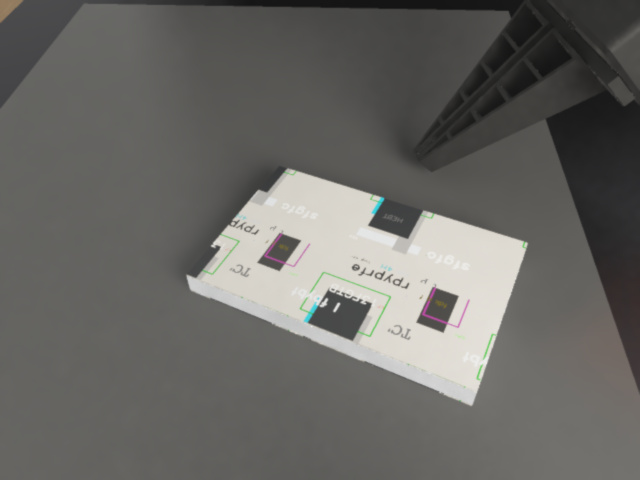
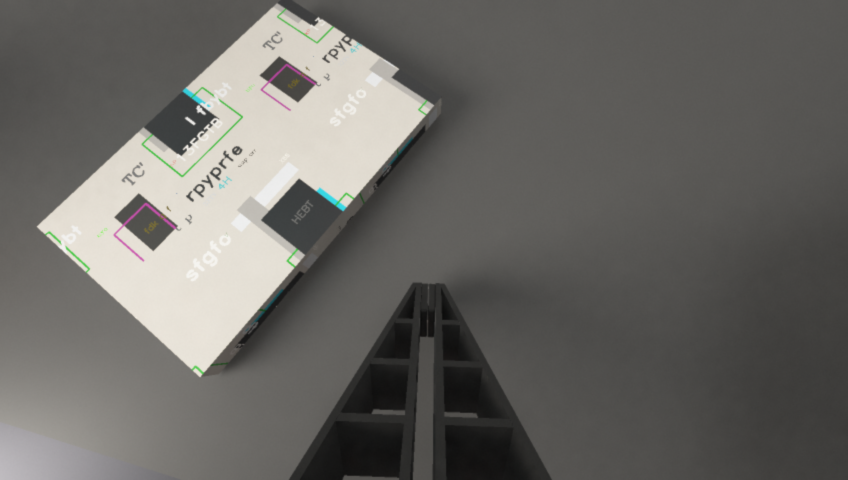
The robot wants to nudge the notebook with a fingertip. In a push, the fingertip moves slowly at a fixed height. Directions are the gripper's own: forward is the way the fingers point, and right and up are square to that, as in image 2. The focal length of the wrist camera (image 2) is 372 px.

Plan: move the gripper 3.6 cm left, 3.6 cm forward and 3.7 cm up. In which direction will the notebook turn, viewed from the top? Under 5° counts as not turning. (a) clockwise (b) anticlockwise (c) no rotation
b

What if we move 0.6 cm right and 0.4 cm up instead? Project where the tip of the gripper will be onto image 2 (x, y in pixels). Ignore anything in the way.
(445, 287)

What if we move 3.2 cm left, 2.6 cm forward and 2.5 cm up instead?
(348, 199)

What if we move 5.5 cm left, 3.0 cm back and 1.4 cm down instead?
(245, 386)

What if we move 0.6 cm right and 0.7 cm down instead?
(443, 312)
